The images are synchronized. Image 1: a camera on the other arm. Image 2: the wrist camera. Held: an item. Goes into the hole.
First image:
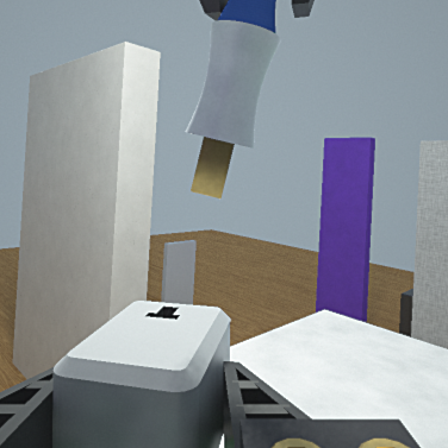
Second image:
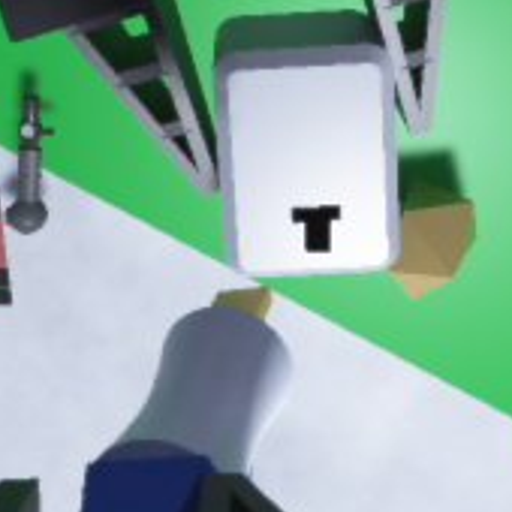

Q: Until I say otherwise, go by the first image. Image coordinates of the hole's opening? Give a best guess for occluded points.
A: [166, 312]
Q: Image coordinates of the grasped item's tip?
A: [206, 193]
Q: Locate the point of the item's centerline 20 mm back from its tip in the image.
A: [232, 85]
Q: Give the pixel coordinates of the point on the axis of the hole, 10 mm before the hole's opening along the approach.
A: [166, 259]
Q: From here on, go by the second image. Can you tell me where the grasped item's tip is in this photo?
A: [250, 312]
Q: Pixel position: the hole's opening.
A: [317, 229]
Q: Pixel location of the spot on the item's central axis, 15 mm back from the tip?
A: [212, 399]
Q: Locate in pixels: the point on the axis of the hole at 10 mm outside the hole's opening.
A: [324, 268]
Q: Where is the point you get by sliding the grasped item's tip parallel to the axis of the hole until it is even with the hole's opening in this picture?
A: [247, 212]
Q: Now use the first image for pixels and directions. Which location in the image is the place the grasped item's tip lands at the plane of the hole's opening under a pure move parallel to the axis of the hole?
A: [205, 321]
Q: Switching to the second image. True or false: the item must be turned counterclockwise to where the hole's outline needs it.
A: False
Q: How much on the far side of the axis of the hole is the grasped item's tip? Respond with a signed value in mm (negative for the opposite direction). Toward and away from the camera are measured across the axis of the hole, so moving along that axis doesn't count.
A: -3.1
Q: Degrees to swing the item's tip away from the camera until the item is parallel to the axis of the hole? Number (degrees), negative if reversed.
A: -2.3
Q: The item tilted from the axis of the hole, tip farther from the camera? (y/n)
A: Yes
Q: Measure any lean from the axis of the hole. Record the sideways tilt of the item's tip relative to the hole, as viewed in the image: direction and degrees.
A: Right, 14.0°
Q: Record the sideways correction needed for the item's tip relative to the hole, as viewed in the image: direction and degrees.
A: Left, 14.0°
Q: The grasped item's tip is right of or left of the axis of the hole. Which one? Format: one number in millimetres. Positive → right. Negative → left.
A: -8.4
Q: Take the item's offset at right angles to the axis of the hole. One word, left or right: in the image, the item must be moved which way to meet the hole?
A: right
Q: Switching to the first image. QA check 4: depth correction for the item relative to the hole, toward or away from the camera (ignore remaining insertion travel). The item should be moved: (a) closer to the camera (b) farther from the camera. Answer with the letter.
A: b
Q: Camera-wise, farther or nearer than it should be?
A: Nearer
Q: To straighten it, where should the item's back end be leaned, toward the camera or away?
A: It should be leaned away from the camera.
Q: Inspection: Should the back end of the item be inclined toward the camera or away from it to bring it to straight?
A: The back end should be inclined 5.5° away from the camera.
